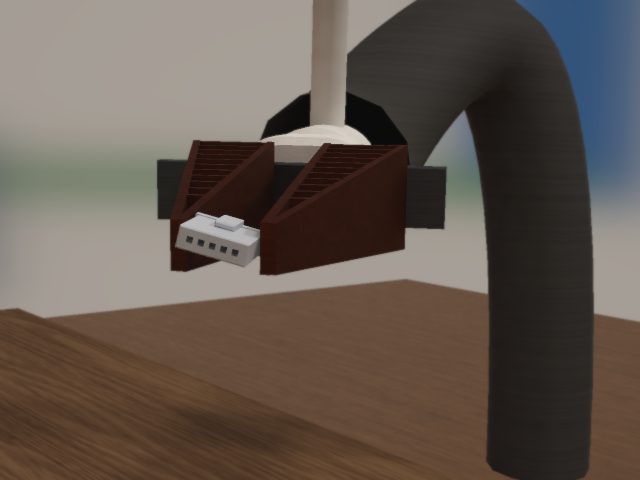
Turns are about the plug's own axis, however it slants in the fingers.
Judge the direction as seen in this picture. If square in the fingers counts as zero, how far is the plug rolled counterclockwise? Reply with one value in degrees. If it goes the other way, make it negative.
-14

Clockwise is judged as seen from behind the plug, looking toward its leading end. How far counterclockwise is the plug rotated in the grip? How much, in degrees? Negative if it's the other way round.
+14
